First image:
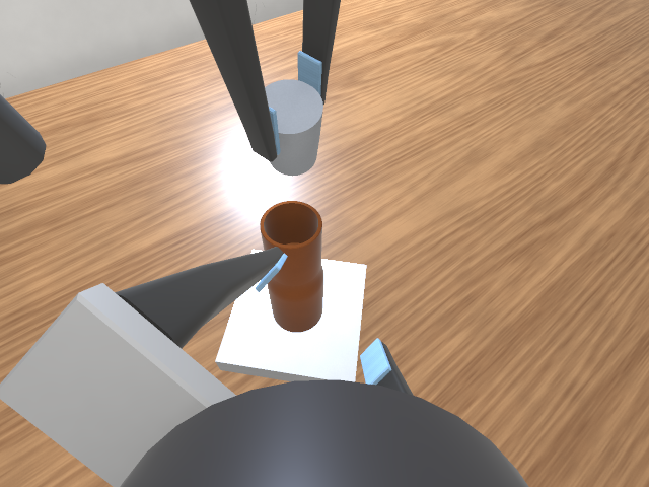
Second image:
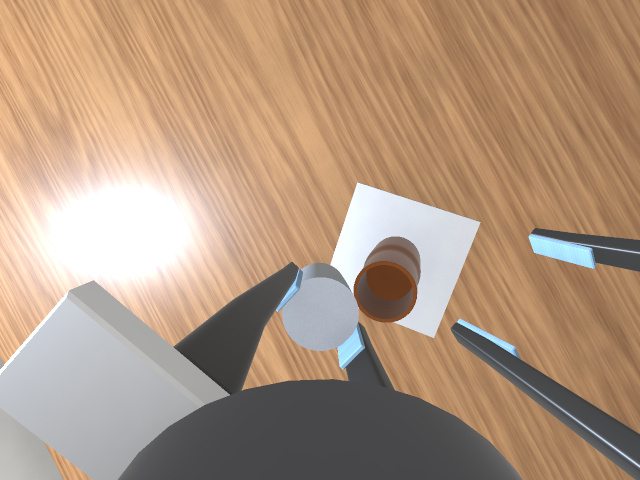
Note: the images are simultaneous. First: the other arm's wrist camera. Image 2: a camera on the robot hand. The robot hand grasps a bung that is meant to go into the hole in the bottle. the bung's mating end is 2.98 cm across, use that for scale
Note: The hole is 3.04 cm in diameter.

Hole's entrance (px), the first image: [291, 223]
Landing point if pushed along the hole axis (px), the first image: [294, 182]
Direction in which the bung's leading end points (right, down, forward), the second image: [-0.02, -0.15, 0.99]
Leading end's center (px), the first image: [292, 154]
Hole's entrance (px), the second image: [384, 292]
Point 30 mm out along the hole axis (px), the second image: [379, 308]
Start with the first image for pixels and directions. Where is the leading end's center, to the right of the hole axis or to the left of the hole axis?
Right
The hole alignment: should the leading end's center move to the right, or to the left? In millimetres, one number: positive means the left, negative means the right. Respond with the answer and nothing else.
3
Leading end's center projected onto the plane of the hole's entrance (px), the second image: [328, 279]
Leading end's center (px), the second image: [319, 288]
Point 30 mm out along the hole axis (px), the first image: [288, 183]
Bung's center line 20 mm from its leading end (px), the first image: [291, 131]
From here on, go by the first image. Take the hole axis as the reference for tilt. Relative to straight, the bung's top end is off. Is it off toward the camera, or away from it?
toward
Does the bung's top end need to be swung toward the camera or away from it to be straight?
The top end needs to be swung away from the camera.
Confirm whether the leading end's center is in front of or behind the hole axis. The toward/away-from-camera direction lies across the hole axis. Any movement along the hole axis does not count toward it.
Behind
